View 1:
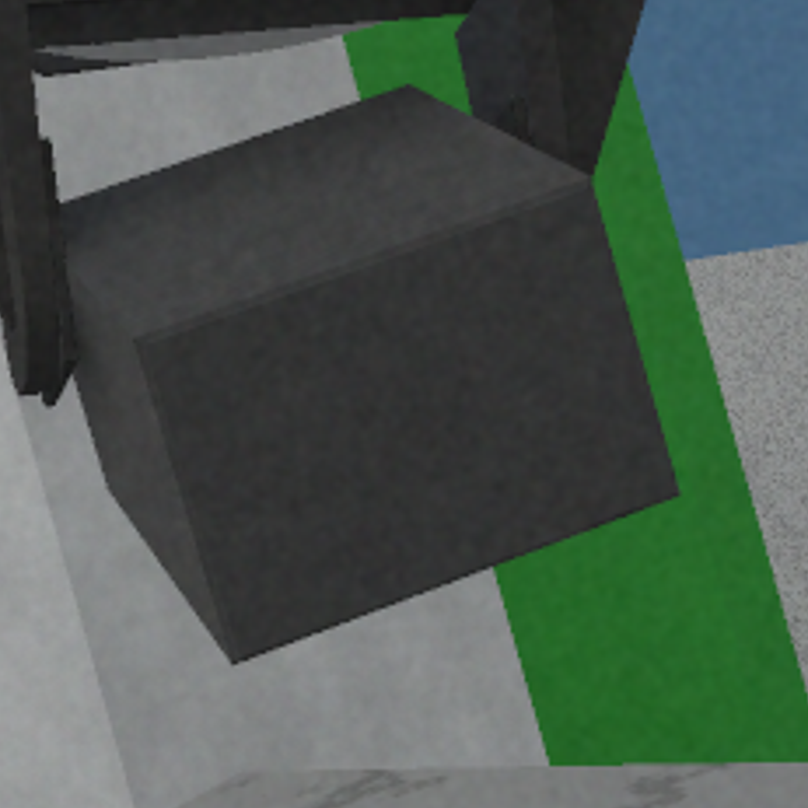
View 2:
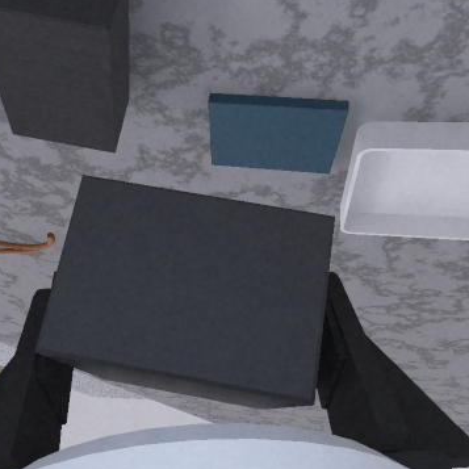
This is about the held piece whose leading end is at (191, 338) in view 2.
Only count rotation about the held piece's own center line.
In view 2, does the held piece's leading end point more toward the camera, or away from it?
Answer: Away

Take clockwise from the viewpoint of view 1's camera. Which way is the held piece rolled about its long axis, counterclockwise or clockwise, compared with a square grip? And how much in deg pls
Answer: Counterclockwise, 14°
